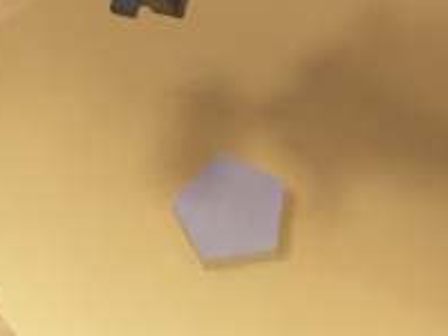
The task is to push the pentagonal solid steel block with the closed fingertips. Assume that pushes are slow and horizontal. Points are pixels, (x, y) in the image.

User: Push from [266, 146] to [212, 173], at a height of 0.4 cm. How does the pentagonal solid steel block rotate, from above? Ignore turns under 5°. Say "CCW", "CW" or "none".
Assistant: CCW
